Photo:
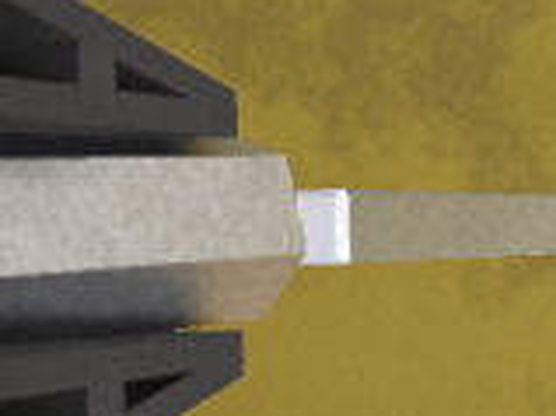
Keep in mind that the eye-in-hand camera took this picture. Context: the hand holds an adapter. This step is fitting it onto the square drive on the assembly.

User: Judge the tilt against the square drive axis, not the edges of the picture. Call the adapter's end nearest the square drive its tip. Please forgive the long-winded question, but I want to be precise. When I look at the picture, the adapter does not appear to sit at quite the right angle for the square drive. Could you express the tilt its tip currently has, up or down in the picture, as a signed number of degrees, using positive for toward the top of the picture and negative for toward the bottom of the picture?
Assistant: +3°
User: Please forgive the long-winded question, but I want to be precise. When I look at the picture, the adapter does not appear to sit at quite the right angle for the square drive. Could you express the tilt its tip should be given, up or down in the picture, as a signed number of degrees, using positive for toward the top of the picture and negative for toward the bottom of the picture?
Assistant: -3°
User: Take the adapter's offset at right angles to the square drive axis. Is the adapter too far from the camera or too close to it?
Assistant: Too close to the camera, by 5.2 mm.
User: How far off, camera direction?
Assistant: 5.2 mm too close to the camera.
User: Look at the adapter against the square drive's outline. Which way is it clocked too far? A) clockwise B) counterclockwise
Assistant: A
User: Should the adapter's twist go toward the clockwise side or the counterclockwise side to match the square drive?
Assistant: counterclockwise
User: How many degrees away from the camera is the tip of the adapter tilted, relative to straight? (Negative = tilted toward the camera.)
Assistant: -14°
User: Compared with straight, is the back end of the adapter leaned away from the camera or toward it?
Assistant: Away from the camera
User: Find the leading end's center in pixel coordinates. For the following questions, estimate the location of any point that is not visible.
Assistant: (246, 224)
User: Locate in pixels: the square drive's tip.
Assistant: (309, 227)
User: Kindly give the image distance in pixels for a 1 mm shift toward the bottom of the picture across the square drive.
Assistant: 11.8
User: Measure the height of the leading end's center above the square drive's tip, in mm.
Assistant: 12.6 mm
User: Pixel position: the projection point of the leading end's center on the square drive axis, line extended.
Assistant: (186, 228)
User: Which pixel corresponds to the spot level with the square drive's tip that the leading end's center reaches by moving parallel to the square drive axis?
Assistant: (363, 223)
